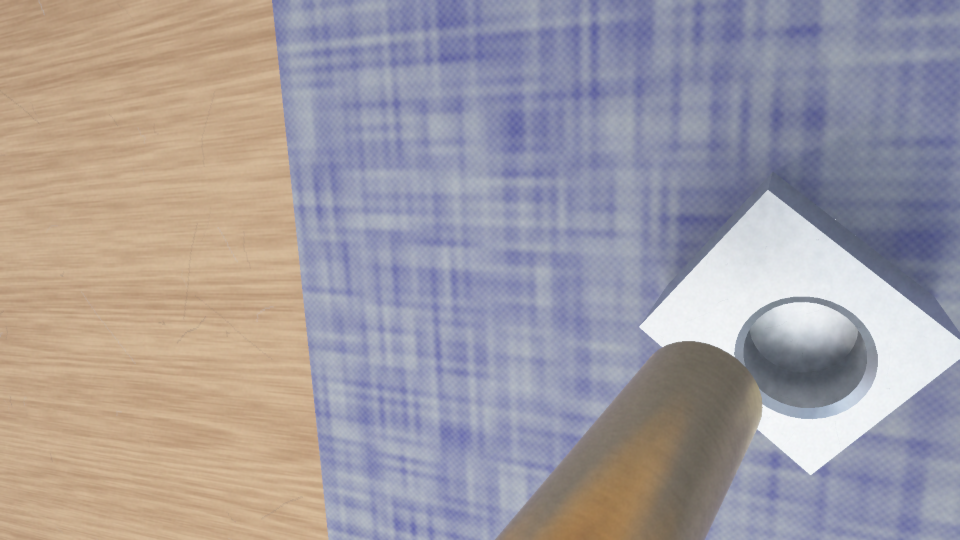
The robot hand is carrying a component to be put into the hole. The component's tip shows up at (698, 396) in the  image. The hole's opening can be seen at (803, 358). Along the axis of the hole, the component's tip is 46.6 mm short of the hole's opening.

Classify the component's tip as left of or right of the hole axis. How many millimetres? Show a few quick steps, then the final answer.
Leading end at (698, 396), hole at (803, 358)
Gap along the axis ≈ 46.6 mm
Pushed straight in, it lands at (722, 322)
Its miss has a component of 84.9 px left
Scale that way ≈ 4.47 px/mm
Offset = 84.9 / 4.47 = 19.0 mm
=> Left, 19.0 mm
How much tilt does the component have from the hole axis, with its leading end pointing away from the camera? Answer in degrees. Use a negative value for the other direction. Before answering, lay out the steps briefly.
Leading end at (698, 396)
30 mm back along its center line: (638, 488)
If it were straight, that would be at (673, 475)
The difference has a component of 22.9 px farther from the camera
At about 5.93 px/mm, that's 22.9 / 5.93 = 3.9 mm
Its tail end leans asin(3.9 / 30) = 7° that way, so its leading end points closer to the camera
=> -7
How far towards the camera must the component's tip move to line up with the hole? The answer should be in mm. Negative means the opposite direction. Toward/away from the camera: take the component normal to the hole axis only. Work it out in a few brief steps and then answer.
Leading end at (698, 396), hole at (803, 358)
Gap along the axis ≈ 46.6 mm
Pushed straight in, it lands at (722, 322)
Its miss has a component of 23.8 px closer to the camera
Scale that way ≈ 3.89 px/mm
Offset = 23.8 / 3.89 = 6.1 mm
=> -6.1
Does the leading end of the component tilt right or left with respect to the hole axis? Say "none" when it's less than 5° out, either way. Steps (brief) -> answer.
Leading end at (698, 396)
30 mm back along its center line: (638, 488)
If it were straight, that would be at (673, 475)
The difference has a component of 34.4 px left
At about 6.95 px/mm, that's 34.4 / 6.95 = 4.9 mm
Its tail end leans asin(4.9 / 30) = 9° that way, so its leading end points right
=> Right
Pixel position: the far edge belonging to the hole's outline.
(795, 410)
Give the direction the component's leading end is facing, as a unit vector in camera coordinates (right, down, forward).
[0.56, -0.33, 0.76]
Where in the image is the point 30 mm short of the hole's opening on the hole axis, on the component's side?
(805, 410)
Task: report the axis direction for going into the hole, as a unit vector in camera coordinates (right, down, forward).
[0.41, -0.23, 0.88]
